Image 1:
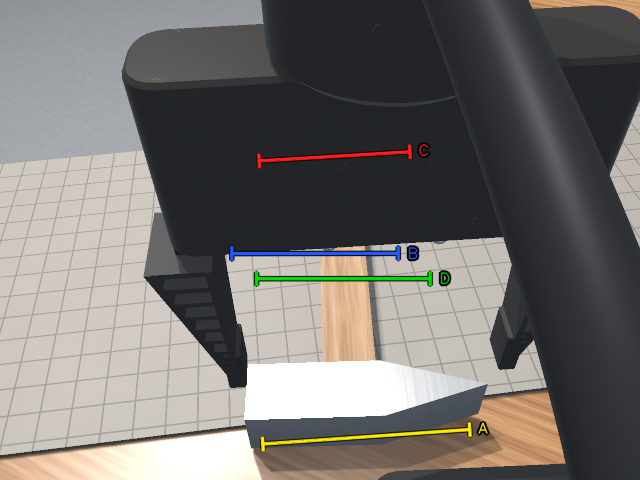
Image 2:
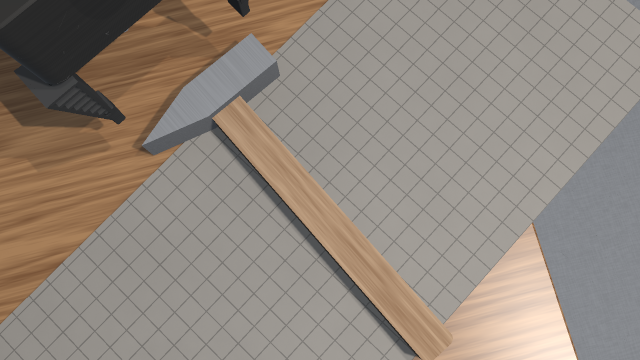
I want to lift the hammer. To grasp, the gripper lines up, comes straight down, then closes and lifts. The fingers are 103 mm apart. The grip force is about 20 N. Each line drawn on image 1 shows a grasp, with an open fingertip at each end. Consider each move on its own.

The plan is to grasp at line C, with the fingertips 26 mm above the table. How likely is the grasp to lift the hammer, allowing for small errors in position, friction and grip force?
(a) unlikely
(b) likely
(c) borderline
a

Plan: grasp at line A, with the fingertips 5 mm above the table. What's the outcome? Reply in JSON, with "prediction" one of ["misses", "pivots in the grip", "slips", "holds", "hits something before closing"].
{"prediction": "hits something before closing"}
